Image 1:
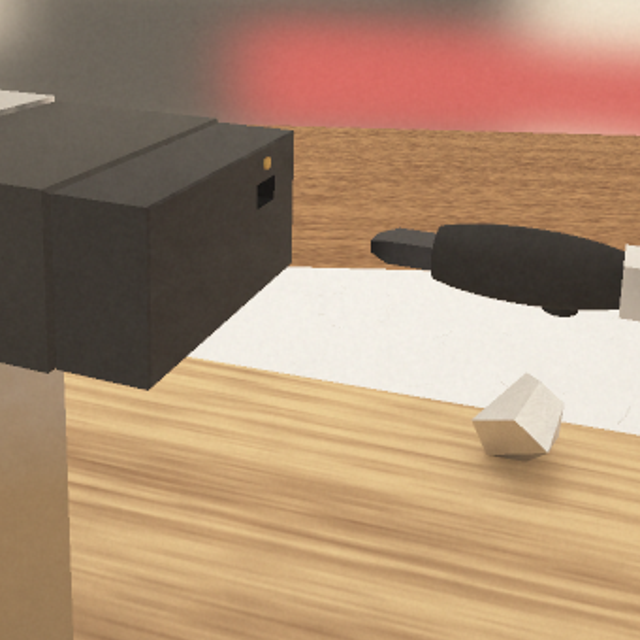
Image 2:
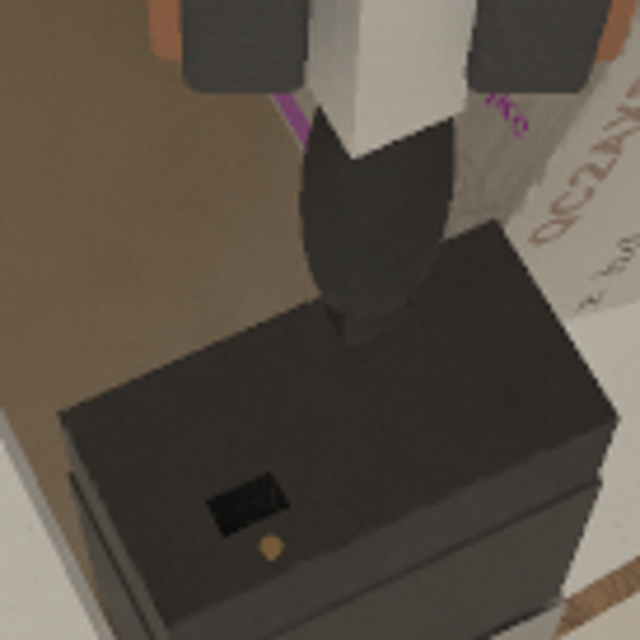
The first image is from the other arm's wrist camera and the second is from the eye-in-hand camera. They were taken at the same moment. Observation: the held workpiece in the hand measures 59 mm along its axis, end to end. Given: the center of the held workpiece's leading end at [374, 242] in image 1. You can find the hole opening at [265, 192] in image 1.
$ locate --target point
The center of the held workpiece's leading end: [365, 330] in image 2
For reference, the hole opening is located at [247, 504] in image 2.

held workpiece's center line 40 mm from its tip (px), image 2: [389, 34]
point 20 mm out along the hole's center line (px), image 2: [242, 411]
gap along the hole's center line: 22 mm
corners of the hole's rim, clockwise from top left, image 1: [257, 185], [274, 174], [274, 198], [256, 210]
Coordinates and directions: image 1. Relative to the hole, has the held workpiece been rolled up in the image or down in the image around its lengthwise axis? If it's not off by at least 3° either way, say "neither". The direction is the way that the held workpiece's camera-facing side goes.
neither
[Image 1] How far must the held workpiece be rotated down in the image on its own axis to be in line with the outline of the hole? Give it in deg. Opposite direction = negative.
0
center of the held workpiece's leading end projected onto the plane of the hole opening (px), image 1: [232, 221]
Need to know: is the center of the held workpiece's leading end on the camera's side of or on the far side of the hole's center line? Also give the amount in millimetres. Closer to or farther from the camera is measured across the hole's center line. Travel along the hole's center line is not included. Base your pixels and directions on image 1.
camera's side, 11 mm
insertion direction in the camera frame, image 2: [0.01, 0.37, 0.93]
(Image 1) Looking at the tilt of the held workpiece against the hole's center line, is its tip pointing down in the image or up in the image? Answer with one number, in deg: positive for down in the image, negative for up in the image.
0
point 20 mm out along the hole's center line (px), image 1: [385, 208]
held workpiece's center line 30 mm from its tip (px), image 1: [596, 276]
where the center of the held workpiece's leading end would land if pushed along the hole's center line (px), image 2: [356, 440]
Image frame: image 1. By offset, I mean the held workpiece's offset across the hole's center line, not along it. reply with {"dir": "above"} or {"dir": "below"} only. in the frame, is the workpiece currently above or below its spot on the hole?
{"dir": "below"}
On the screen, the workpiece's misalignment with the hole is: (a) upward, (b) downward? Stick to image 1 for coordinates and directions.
(b) downward
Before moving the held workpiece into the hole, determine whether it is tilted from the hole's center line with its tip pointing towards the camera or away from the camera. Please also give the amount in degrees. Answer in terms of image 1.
0°
